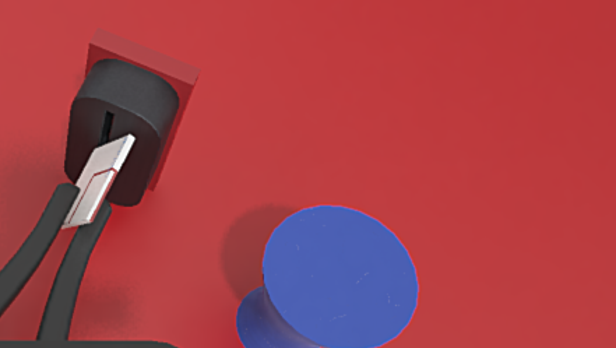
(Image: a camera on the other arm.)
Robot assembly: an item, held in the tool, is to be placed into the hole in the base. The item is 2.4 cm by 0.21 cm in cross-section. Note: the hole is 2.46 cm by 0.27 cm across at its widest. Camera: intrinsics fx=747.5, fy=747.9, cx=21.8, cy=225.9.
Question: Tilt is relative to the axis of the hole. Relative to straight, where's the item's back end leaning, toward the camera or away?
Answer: It's leaning away from the camera.

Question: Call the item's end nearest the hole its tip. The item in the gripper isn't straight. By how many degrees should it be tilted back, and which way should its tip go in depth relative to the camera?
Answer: 4°, tip away from the camera

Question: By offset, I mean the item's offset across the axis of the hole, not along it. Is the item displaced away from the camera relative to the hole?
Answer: Yes

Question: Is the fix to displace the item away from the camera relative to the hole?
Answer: No

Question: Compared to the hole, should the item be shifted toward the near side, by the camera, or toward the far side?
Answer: Toward the near side, 2.4 mm.

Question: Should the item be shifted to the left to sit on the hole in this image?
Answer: Yes

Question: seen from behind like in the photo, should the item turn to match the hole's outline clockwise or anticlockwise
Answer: anticlockwise

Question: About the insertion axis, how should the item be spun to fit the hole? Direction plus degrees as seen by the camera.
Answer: CCW 27°

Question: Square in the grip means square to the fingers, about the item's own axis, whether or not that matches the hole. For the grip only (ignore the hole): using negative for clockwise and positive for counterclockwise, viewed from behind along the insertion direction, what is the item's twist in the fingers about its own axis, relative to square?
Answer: -27°

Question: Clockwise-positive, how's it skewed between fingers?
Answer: +27°

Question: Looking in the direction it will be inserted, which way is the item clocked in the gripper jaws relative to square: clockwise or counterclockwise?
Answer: Clockwise
